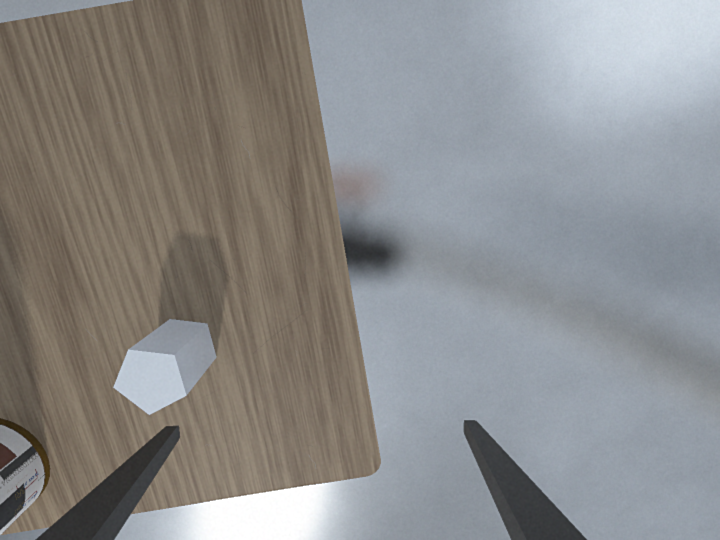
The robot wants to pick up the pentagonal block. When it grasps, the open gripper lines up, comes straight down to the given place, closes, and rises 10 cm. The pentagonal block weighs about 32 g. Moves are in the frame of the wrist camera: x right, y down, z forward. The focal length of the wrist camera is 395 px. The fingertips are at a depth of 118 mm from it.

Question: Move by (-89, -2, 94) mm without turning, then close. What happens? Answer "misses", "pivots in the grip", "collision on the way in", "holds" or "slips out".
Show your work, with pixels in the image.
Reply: Open fingertips: (92, 354) and (252, 352)
Their height above the table: 22 mm
Way in: clear.
The fingers overlap it by 23 mm from their tips.
Width at the pads: 29 mm
Once gripped, the pads press on it about 20° from head-on.
Weight: about 32 g
Center of mass: (170, 361), 4 mm horizontally from the middle of where it's gripped
The pads can hold that.
Answer: holds

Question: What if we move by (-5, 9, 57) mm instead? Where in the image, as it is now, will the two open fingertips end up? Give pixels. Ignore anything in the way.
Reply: (228, 399) and (419, 396)

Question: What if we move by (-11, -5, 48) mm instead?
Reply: (205, 372) and (408, 369)

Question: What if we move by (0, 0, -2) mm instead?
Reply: (176, 434) and (465, 428)

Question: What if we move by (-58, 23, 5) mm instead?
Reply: (1, 498) and (276, 491)
